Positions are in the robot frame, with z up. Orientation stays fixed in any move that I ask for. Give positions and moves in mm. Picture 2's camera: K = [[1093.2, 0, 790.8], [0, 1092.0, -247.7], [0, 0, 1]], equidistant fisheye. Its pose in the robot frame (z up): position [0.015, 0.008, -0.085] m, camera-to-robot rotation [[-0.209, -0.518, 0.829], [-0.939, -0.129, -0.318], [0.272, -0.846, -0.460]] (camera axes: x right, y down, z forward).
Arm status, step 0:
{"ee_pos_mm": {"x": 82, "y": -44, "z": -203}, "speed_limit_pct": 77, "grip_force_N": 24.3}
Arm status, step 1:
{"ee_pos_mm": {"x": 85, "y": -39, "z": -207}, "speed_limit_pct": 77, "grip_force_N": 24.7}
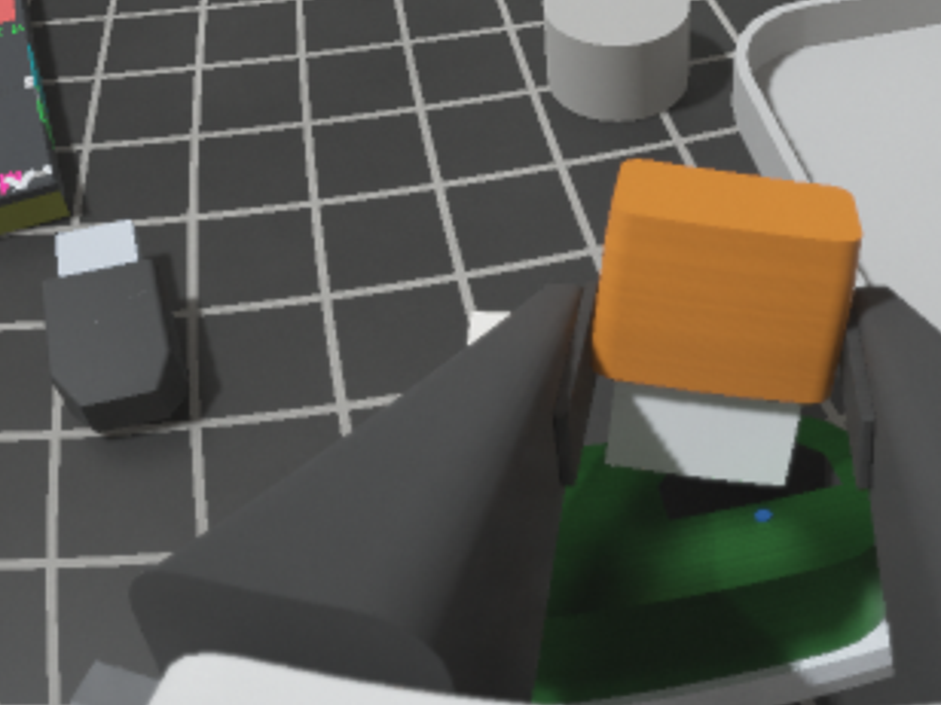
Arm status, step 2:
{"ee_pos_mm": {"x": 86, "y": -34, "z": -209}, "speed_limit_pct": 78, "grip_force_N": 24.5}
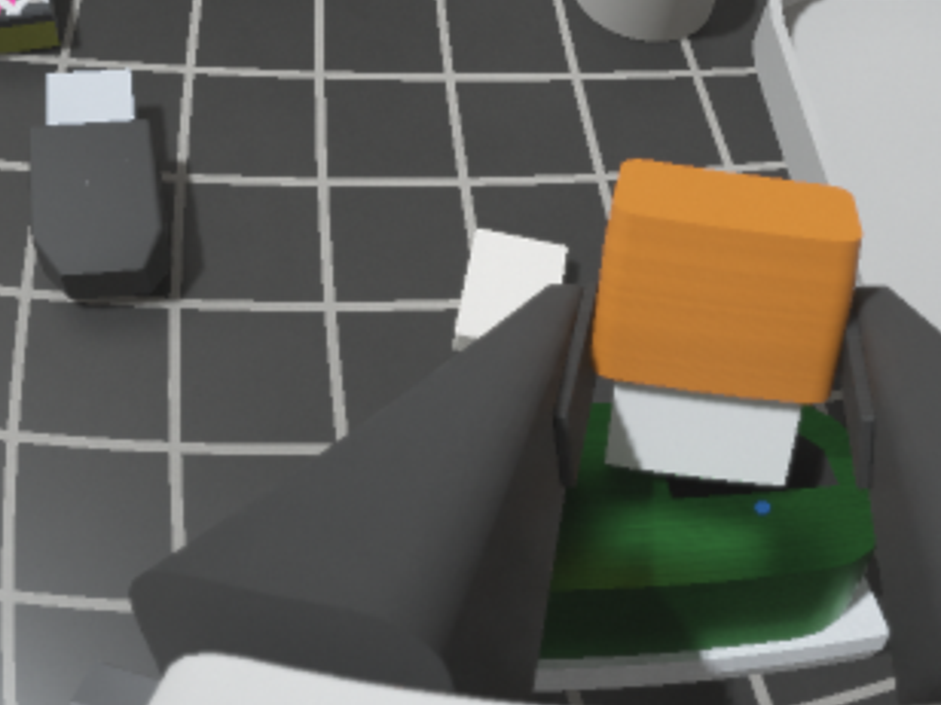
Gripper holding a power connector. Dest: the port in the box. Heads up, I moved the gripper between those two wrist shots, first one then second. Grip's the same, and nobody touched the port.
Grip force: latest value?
24.5 N
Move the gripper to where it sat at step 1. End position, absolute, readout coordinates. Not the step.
{"x": 85, "y": -39, "z": -207}
